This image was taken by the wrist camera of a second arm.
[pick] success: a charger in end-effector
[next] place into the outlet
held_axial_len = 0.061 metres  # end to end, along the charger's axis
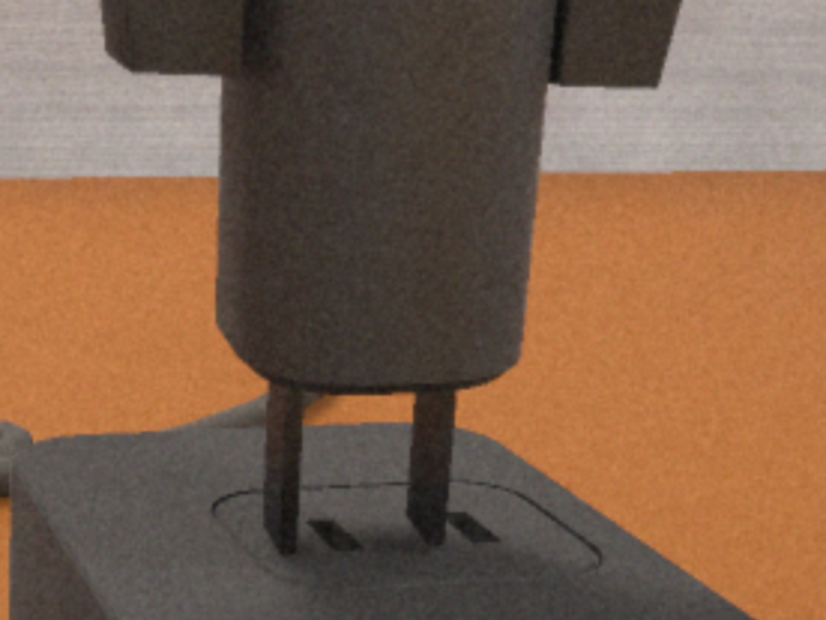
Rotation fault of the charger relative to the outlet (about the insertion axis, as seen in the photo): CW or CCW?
CW
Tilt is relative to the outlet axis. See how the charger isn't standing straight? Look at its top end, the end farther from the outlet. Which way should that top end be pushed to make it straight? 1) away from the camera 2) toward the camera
1
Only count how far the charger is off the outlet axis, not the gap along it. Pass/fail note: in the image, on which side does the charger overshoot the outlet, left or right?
Left
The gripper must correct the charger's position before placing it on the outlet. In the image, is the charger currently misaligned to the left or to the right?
To the left
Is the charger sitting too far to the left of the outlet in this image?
Yes
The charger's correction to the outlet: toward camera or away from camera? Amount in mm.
Away from camera, 4.5 mm.
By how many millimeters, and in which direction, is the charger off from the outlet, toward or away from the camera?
4.5 mm toward the camera
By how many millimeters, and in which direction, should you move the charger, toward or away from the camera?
4.5 mm away from the camera
